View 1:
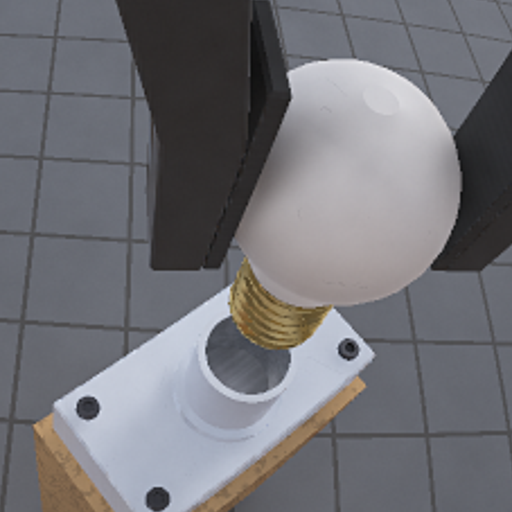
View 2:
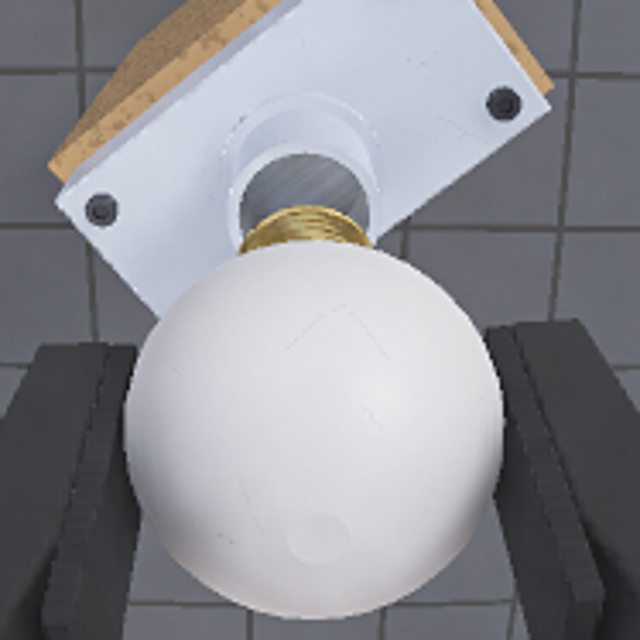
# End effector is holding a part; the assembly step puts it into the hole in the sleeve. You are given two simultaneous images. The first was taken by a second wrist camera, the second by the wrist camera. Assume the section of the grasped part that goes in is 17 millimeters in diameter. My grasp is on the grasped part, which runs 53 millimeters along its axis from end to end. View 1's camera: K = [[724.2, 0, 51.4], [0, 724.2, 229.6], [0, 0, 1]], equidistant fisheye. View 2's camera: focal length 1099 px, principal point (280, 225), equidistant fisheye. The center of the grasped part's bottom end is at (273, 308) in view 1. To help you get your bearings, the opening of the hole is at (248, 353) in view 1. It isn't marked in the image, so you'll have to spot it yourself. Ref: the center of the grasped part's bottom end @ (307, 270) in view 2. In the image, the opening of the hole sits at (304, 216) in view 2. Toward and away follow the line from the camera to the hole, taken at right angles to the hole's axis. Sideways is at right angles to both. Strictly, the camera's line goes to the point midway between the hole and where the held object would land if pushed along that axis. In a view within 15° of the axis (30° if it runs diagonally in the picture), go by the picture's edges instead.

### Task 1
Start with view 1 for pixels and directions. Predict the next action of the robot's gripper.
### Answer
It's lined up and straight, so push it straight in.
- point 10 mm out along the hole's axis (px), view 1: (260, 331)
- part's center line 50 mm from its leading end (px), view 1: (373, 116)
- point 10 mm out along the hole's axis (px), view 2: (305, 242)
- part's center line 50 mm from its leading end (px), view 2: (318, 516)
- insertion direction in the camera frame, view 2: [0.00, -0.33, 0.94]
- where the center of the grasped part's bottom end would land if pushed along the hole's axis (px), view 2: (304, 215)
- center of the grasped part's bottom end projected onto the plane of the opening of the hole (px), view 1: (248, 352)
